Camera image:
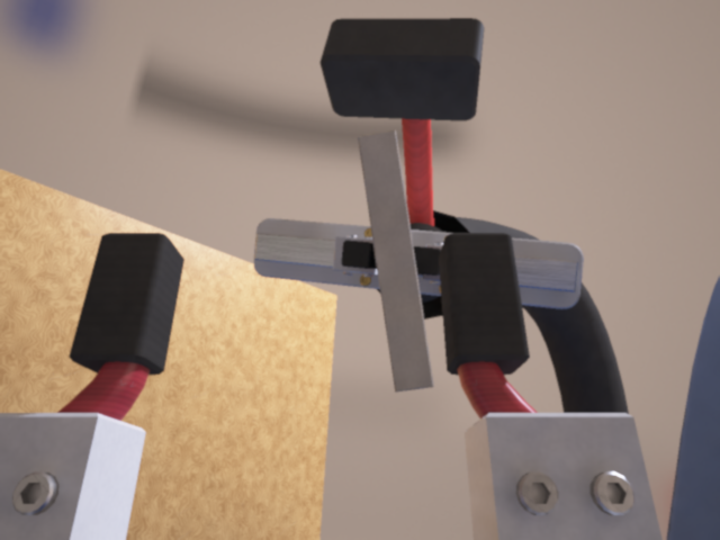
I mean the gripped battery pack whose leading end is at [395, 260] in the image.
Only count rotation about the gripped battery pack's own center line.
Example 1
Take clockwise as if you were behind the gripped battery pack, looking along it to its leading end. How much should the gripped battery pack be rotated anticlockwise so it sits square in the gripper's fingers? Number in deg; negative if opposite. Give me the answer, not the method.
14.2
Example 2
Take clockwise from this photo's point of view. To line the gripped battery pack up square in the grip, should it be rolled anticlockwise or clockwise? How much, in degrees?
Clockwise, 14.2°
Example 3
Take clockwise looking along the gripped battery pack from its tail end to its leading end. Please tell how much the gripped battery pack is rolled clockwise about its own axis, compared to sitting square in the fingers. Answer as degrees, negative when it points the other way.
14.2
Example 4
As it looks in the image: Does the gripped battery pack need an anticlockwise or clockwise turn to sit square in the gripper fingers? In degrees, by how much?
Clockwise, 14.2°
